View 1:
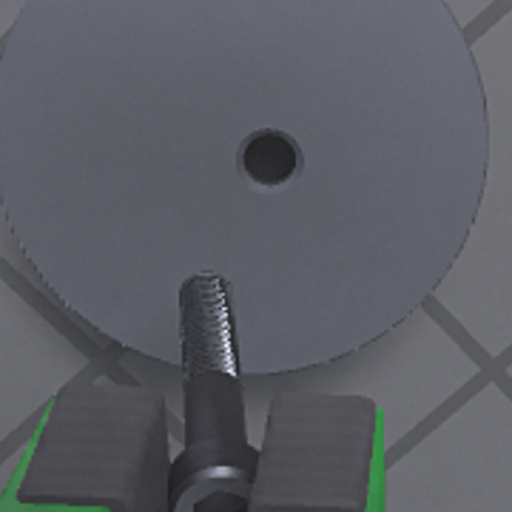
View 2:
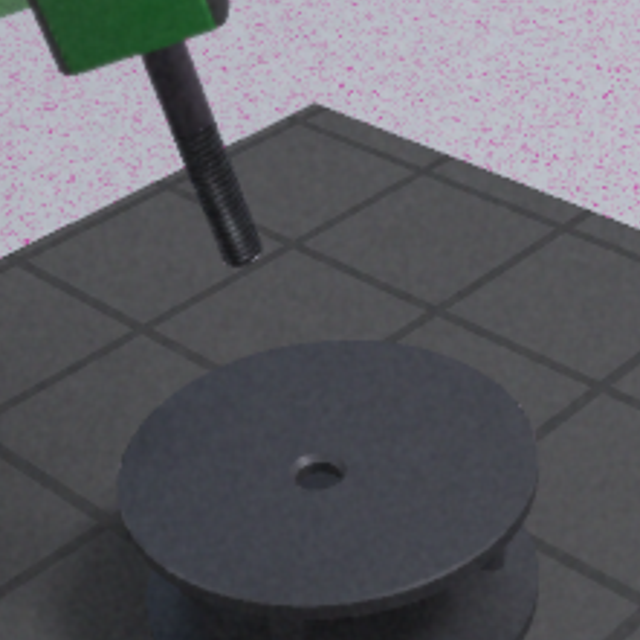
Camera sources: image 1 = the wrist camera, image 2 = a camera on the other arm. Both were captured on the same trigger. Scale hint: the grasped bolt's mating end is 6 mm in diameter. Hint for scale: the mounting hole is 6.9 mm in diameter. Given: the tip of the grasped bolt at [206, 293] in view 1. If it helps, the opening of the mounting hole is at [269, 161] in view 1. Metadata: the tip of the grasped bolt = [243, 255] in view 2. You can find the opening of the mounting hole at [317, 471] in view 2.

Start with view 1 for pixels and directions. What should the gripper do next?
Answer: Swing the grasped bolt's tail end 4° to the left and 10° nearer to the camera, pivoting on its tip. Shift the grasped bolt 6.6 mm to the right and 7.0 mm nearer to the camera. Then guide it straight in.
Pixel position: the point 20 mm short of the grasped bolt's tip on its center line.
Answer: [212, 393]
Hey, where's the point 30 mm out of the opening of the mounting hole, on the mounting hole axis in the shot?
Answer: [270, 228]
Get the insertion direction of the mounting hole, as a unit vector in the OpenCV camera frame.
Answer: [-0.14, -0.36, 0.92]
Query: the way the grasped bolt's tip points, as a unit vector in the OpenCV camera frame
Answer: [-0.19, -0.52, 0.83]
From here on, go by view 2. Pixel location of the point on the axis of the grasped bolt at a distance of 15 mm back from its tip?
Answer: [206, 160]
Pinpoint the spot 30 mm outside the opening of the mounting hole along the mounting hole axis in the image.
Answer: [294, 298]
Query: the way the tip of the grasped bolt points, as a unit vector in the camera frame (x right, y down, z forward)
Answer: [0.19, 0.65, 0.73]
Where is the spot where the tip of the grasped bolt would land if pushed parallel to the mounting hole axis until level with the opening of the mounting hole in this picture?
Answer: [273, 446]
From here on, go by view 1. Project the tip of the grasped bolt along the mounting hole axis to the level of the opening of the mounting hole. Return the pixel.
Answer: [215, 210]
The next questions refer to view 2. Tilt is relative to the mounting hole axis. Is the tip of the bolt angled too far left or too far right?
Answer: Too far right
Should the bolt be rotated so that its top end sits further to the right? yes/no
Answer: yes
